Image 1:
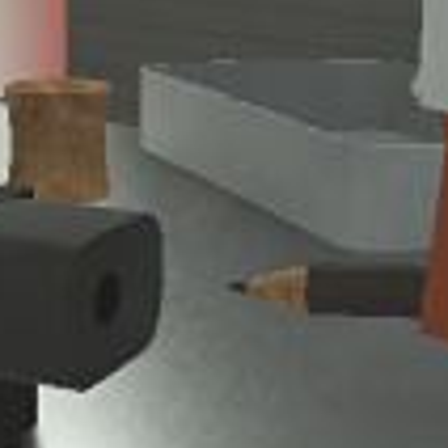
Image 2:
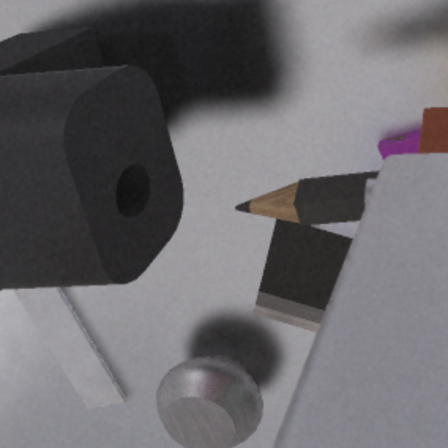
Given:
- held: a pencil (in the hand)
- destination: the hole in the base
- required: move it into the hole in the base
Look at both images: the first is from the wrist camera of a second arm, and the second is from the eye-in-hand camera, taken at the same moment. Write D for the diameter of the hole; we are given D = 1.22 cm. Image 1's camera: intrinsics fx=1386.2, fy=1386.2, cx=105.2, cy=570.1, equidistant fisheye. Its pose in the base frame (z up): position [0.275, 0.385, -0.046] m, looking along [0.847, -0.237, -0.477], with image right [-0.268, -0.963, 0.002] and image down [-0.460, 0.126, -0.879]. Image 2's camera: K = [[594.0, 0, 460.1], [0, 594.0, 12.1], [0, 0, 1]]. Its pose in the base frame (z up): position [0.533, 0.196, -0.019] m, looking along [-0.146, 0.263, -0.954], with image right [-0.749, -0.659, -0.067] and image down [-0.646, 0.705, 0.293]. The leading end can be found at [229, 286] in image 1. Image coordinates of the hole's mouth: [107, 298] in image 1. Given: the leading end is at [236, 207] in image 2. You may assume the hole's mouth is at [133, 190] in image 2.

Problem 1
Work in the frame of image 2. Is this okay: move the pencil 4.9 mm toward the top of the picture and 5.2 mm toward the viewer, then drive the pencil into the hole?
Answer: No. That move goes the wrong way. Tilt the pencil's rear end 2° toward the bottom of the picture and 8° away from the viewer, pivoting on its leading end. Move the pencil 4.9 mm toward the top of the picture and 5.2 mm away from the viewer. Then push it straight in.
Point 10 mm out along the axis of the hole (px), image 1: [151, 305]
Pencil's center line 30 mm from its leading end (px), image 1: [378, 290]
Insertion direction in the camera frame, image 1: [-0.89, -0.22, 0.40]
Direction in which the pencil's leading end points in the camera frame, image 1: [-0.93, -0.08, 0.35]
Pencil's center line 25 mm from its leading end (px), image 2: [343, 197]
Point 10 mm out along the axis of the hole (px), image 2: [174, 188]
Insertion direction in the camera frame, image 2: [-0.99, 0.09, 0.10]
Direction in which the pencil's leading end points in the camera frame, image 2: [-0.96, 0.16, 0.22]
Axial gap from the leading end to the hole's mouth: 27.6 mm
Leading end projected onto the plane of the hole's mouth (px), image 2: [116, 214]
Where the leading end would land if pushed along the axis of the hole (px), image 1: [104, 268]
